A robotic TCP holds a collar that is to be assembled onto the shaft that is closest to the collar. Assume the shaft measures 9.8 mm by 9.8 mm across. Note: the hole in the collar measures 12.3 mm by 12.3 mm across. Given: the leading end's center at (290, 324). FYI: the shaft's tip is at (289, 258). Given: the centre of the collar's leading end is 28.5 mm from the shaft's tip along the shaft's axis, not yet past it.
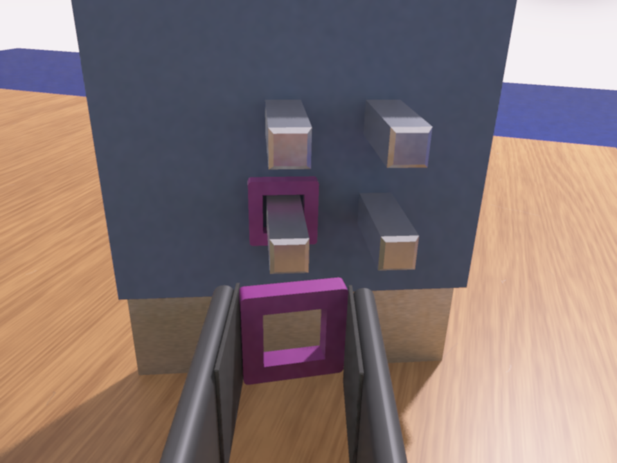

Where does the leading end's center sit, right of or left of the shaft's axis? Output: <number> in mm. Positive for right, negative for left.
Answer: -1.6
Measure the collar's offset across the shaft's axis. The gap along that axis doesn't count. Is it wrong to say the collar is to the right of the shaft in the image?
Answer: Yes
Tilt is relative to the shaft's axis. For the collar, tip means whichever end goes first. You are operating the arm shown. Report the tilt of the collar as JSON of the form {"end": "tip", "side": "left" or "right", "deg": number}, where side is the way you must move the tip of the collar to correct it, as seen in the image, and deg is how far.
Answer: {"end": "tip", "side": "right", "deg": 6.6}
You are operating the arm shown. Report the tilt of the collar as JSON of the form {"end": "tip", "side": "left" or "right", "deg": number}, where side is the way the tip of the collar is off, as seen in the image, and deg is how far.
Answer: {"end": "tip", "side": "left", "deg": 6.6}
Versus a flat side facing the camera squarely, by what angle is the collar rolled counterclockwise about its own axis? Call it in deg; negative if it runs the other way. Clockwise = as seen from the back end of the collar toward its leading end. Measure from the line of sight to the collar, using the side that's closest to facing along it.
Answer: -14.4
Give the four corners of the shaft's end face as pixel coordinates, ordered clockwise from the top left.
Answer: (274, 245), (305, 244), (304, 271), (274, 272)
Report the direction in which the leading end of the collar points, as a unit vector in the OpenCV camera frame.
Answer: [-0.21, -0.44, 0.87]
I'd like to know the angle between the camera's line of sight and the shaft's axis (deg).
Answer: 28.9
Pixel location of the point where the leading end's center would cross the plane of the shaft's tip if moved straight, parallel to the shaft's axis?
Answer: (283, 257)
